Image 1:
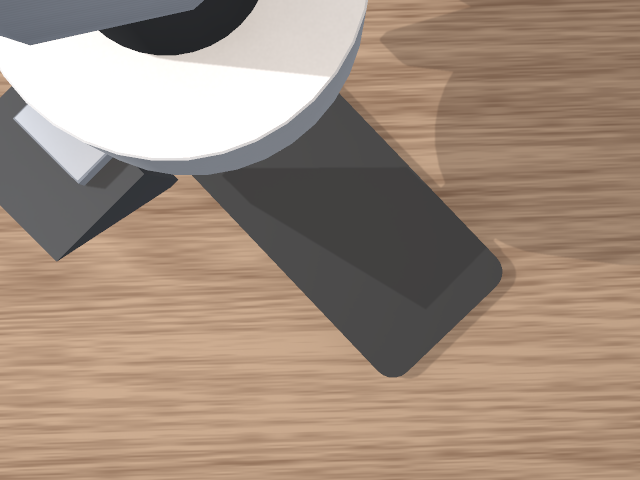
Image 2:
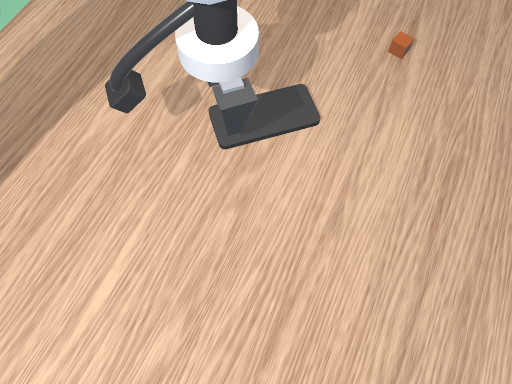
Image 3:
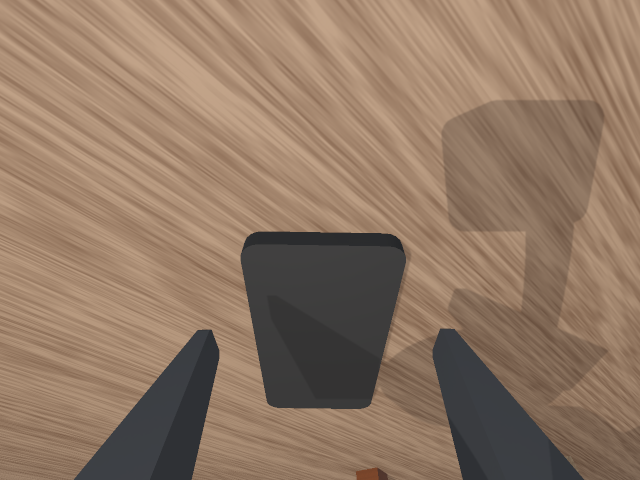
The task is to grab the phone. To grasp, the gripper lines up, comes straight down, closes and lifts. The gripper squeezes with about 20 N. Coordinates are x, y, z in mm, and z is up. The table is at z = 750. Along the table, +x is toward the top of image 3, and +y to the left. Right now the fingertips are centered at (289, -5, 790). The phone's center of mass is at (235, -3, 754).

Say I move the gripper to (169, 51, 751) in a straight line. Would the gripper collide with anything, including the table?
Yes.
